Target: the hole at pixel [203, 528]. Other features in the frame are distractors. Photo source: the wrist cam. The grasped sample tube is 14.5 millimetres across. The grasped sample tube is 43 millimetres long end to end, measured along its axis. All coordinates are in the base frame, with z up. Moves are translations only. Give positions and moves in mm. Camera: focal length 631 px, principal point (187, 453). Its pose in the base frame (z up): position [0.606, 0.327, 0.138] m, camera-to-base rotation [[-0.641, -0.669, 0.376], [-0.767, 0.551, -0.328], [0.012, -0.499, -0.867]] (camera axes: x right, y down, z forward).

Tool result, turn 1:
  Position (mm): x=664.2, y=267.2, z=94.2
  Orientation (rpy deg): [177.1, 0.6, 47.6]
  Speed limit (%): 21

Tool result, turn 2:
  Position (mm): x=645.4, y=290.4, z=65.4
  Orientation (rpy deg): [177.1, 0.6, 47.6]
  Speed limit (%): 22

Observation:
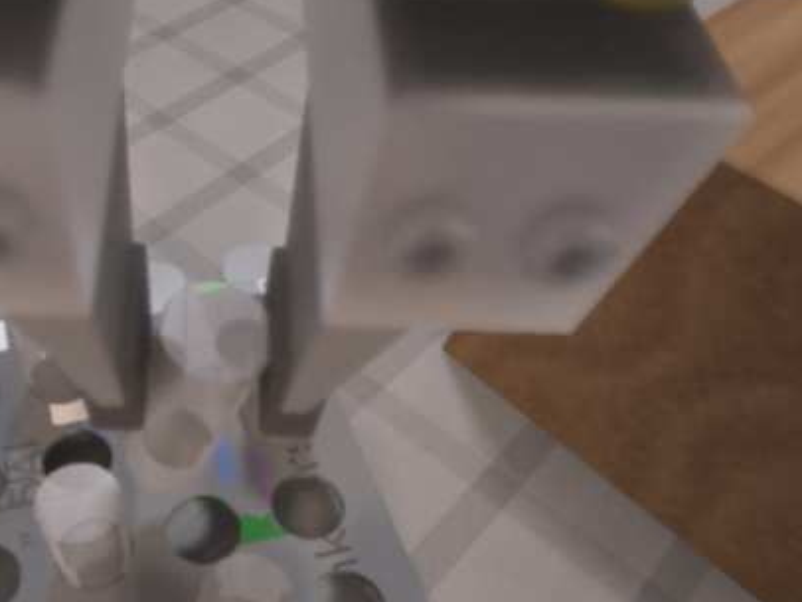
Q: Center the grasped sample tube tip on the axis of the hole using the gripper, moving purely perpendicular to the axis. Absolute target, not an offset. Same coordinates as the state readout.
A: x=634.9, y=288.9, z=65.4
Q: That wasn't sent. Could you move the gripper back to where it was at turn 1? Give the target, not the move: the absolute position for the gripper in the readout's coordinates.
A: x=664.2, y=267.2, z=94.2
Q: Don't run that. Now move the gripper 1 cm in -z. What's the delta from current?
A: x=0.0, y=0.0, z=-10.0
